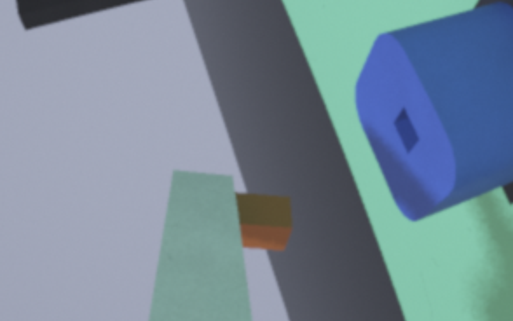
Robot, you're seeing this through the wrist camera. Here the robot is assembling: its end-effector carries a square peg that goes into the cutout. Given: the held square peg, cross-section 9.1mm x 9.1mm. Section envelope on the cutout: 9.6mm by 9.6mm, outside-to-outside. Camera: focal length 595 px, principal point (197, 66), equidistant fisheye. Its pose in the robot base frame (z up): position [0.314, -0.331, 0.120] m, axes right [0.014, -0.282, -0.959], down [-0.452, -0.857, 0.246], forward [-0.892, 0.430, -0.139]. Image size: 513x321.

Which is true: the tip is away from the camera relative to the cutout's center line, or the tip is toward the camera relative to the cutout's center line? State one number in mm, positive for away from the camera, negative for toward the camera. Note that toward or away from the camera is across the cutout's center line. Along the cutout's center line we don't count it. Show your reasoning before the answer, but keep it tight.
Tip at (287, 223), cutout at (406, 130)
Gap along the axis ≈ 38.1 mm
Pushed straight in, it lands at (427, 175)
Its miss has a component of 6.8 px toward the camera
Scale that way ≈ 1.71 px/mm
Offset = 6.8 / 1.71 = 4.0 mm
Answer: -4.0
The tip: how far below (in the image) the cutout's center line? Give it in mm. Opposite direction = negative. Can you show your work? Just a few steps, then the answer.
Tip at (287, 223), cutout at (406, 130)
Gap along the axis ≈ 38.1 mm
Pushed straight in, it lands at (427, 175)
Its miss has a component of 49.2 px down in the image
Scale that way ≈ 3.91 px/mm
Offset = 49.2 / 3.91 = 12.6 mm
Answer: 12.6
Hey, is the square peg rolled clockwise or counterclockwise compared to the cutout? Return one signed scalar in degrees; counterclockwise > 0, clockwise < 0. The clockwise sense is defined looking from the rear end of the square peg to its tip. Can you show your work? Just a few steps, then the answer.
Across its tip, its midline runs from (286, 208) to (288, 239)
Matched to the cutout, that would run from (287, 205) to (286, 242)
So it's rolled about 20° counterclockwise
Answer: 20
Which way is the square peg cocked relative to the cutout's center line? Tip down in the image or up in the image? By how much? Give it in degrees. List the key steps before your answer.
Tip at (287, 223)
10 mm back along its center line: (244, 220)
If it were straight, that would be at (246, 236)
The difference has a component of 15.6 px up in the image
At about 4.29 px/mm, that's 15.6 / 4.29 = 3.6 mm
Its rear end leans asin(3.6 / 10) = 21° that way, so its tip points down in the image
Answer: Down, 21°
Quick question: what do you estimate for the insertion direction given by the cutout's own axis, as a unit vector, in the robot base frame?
[0.00, 0.00, -1.00]
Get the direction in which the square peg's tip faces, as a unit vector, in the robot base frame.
[-0.06, -0.36, -0.93]
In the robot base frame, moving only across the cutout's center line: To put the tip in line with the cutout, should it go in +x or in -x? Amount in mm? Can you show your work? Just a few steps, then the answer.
Move down in the image ≈ -12.6 mm, along [-0.19, -0.98, 0.00]
Move away from the camera ≈ 4.0 mm, along [-0.98, 0.19, 0.00]
x: -12.6 × -0.19 + 4.0 × -0.98 = -1.5 mm
Answer: -x, 1.5 mm
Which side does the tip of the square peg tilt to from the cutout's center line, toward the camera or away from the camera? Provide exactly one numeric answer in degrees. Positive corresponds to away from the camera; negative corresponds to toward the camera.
0
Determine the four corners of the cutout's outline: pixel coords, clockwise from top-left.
(403, 106), (419, 139), (408, 154), (393, 122)
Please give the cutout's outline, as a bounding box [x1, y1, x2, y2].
[393, 106, 419, 154]
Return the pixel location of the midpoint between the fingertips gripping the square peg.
(198, 200)
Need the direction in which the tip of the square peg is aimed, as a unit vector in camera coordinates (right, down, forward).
[0.99, 0.11, 0.03]
